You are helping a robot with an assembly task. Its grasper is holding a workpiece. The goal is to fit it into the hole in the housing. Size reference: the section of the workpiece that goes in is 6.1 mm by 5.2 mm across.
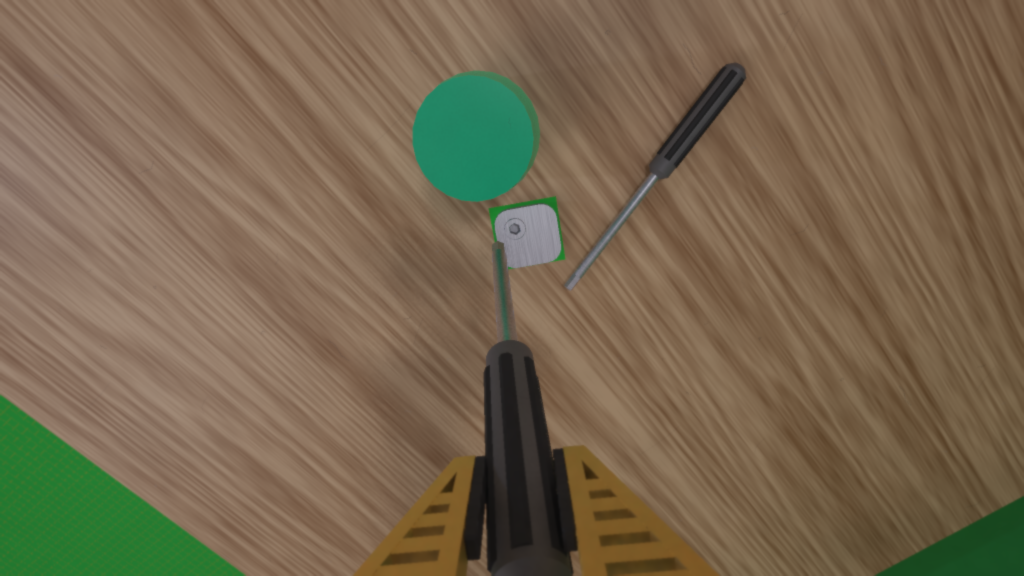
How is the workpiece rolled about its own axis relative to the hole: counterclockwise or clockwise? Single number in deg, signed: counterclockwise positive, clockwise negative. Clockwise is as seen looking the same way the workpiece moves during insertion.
-3

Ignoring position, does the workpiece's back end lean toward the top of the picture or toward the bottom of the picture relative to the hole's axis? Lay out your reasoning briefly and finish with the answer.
Tip at (498, 246)
50 mm back along its center line: (503, 300)
If it were straight, that would be at (494, 272)
The difference has a component of 28.5 px toward the bottom of the picture
At about 2.83 px/mm, that's 28.5 / 2.83 = 10.1 mm
Its back end leans asin(10.1 / 50) = 12° that way, so its tip points toward the top of the picture
So: Down

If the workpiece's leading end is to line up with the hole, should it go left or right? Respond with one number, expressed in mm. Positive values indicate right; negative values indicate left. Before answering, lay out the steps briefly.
Tip at (498, 246), hole at (514, 229)
Gap along the axis ≈ 71.5 mm
Pushed straight in, it lands at (501, 225)
Its miss has a component of 13.8 px left
Scale that way ≈ 1.73 px/mm
Offset = 13.8 / 1.73 = 8.0 mm
So: 8.0

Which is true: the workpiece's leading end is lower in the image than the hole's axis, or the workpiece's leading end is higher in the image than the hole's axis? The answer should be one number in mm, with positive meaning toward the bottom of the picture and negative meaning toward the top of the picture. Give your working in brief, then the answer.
Tip at (498, 246), hole at (514, 229)
Gap along the axis ≈ 71.5 mm
Pushed straight in, it lands at (501, 225)
Its miss has a component of 4.1 px toward the top of the picture
Scale that way ≈ 1.72 px/mm
Offset = 4.1 / 1.72 = 2.4 mm
So: -2.4

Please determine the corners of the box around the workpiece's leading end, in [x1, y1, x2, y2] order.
[491, 240, 504, 252]

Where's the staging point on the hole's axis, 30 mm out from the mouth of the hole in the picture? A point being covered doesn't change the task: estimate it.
(515, 237)

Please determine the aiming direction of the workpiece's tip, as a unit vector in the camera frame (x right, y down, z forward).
[-0.06, -0.45, 0.89]
